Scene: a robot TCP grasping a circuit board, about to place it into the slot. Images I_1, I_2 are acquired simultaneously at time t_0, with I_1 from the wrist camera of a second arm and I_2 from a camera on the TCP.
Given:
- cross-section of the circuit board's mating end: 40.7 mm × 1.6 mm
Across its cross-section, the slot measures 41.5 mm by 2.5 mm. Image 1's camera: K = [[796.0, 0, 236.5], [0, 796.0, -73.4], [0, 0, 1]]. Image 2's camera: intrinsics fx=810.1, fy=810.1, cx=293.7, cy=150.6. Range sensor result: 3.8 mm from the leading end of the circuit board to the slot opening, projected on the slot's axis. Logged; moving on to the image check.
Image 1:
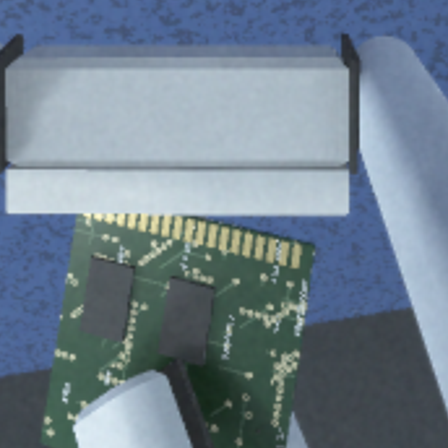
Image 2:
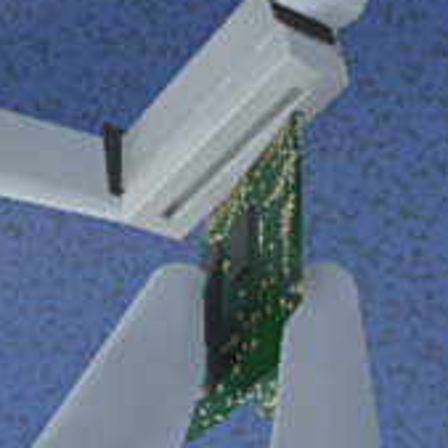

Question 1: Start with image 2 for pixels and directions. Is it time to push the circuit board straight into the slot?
No. Tilt the circuit board's tail end 9° right and 4° toward the camera, pivoting on its leading end. Twist it 13° clockwise, as seen from its tail end. Move the circuit board 3.3 mm left. Then push it straight in.

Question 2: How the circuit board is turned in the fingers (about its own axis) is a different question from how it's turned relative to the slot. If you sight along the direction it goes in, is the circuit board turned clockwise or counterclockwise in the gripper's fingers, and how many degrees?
Clockwise, 28 degrees

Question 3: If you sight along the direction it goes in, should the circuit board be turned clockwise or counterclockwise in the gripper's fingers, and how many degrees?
Counterclockwise, 28 degrees
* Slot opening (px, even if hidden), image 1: (181, 199)
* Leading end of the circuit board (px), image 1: (194, 216)
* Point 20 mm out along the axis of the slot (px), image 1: (181, 320)
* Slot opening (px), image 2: (228, 158)
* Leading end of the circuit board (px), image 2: (248, 173)
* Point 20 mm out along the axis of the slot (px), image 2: (239, 249)
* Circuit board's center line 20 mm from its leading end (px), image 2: (242, 271)
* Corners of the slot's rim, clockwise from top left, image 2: (161, 216), (294, 87), (305, 92), (171, 220)
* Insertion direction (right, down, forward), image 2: [-0.14, -0.75, 0.64]
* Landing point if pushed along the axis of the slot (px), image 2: (246, 157)
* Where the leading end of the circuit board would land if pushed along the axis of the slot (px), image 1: (194, 193)
